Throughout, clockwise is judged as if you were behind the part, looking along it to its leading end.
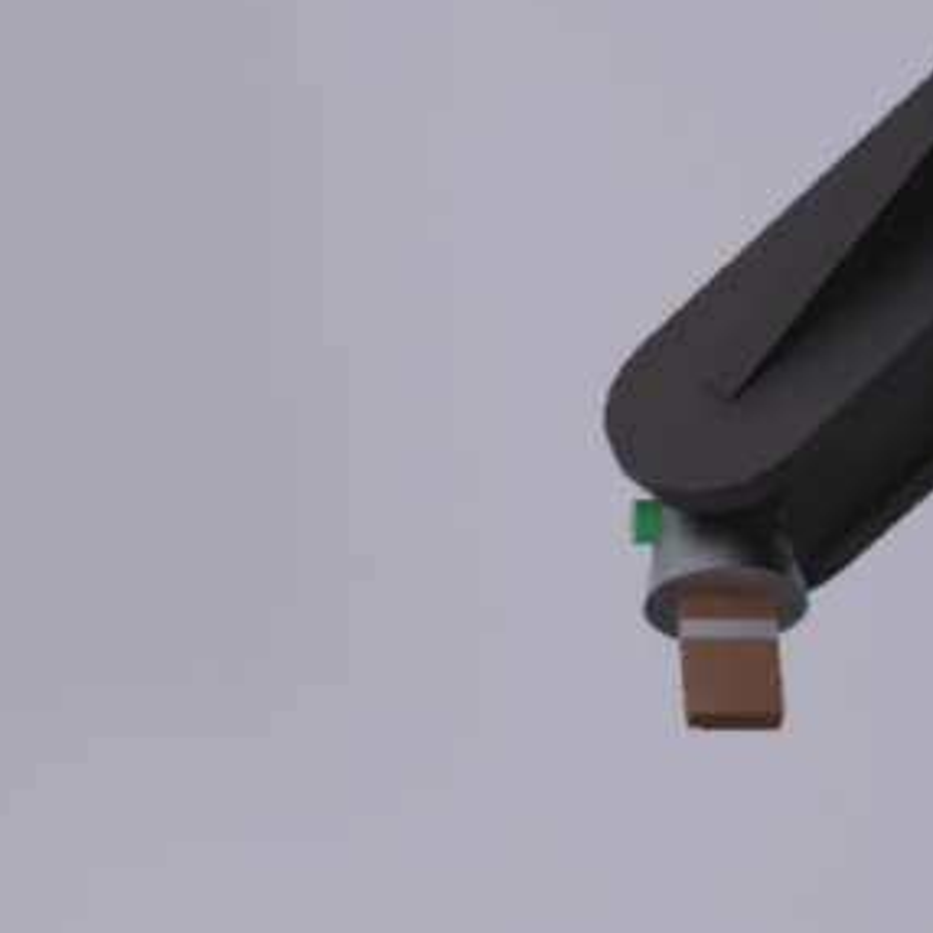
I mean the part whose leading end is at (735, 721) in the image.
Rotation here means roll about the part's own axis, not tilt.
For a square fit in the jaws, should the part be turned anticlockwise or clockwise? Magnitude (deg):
22° clockwise
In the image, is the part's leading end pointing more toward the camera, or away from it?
toward
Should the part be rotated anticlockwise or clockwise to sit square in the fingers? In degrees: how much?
22° clockwise
